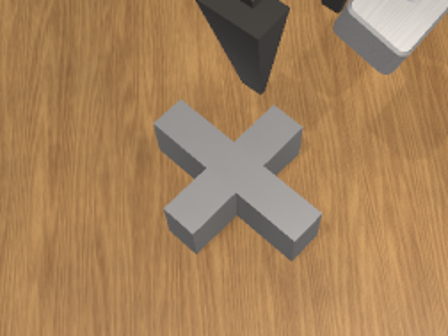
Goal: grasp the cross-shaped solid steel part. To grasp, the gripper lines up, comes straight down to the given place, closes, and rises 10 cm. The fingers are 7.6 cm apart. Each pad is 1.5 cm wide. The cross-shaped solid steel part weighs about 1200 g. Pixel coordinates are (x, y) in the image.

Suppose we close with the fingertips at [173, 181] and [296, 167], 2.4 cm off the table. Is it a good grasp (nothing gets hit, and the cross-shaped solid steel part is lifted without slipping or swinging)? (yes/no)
yes
